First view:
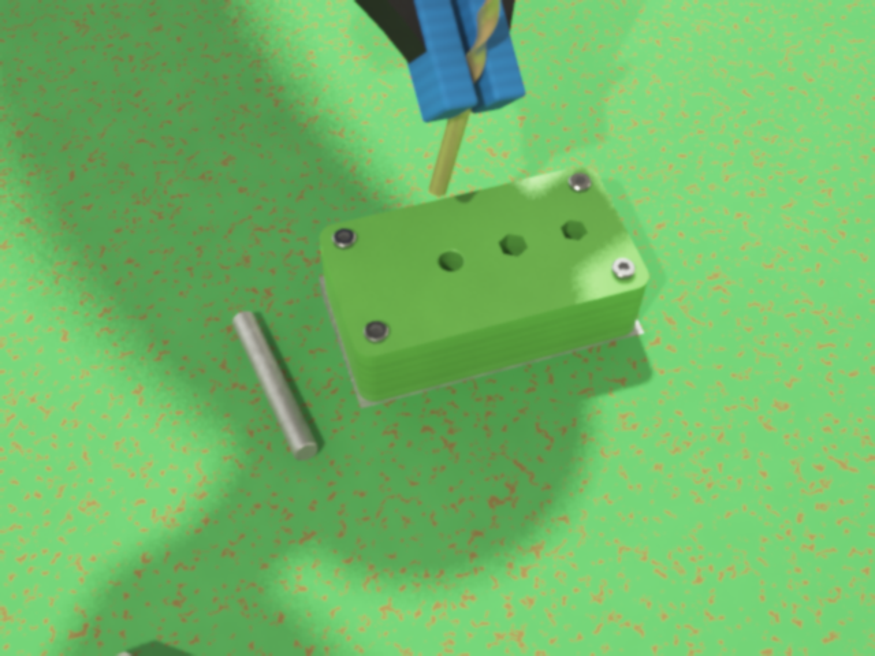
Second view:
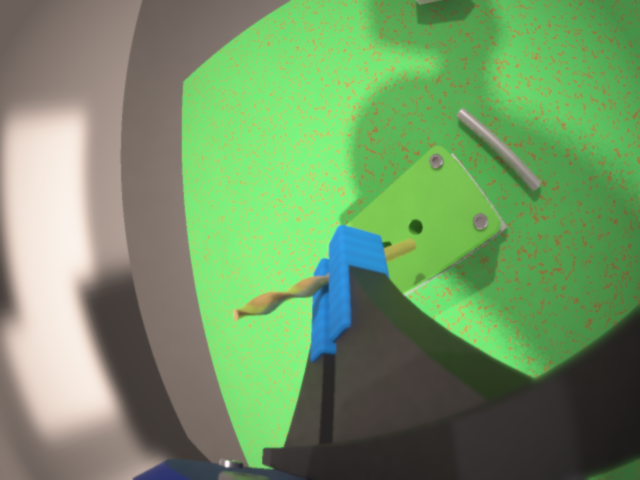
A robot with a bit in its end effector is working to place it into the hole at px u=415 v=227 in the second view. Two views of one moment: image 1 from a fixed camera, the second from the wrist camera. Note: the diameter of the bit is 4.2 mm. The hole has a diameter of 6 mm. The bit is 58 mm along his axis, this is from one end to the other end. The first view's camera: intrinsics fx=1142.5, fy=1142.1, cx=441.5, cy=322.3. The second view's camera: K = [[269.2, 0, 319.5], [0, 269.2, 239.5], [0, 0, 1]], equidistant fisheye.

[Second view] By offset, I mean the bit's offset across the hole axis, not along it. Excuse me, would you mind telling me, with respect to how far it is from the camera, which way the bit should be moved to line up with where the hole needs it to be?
Farther from the camera
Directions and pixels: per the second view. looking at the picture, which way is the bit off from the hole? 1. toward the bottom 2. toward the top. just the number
1
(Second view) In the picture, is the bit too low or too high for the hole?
It's too low in the picture.
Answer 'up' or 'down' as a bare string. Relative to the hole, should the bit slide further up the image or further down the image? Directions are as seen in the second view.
up
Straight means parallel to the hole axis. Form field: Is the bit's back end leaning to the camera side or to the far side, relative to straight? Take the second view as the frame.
The back end leans 9° to the far side.
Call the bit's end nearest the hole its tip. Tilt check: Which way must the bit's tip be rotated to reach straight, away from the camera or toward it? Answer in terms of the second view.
The tip must be rotated 9° away from the camera.
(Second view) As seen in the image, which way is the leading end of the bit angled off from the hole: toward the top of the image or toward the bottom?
top
